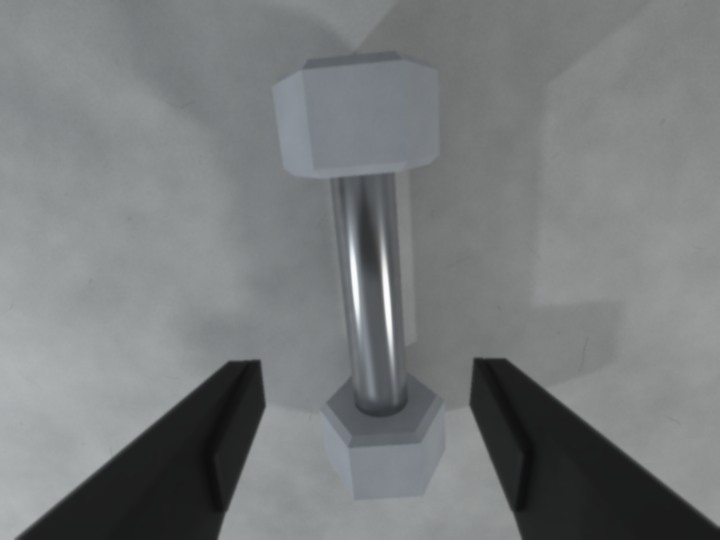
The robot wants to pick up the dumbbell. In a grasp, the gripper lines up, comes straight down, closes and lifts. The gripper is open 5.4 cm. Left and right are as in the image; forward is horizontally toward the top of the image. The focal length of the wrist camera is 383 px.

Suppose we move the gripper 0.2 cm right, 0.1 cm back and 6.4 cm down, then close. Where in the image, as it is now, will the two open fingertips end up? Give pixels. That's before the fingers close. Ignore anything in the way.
(306, 292) and (435, 291)

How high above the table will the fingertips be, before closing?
1.9 cm

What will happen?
It's held firmly, and lifts cleanly.

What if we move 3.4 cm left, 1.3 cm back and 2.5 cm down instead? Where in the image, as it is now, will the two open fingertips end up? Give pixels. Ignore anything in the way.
(185, 368) and (346, 367)

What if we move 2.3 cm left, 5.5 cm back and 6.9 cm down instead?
(261, 393) and (374, 392)

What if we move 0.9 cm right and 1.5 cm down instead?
(307, 352) and (489, 350)

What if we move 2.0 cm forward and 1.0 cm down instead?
(267, 296) and (467, 294)
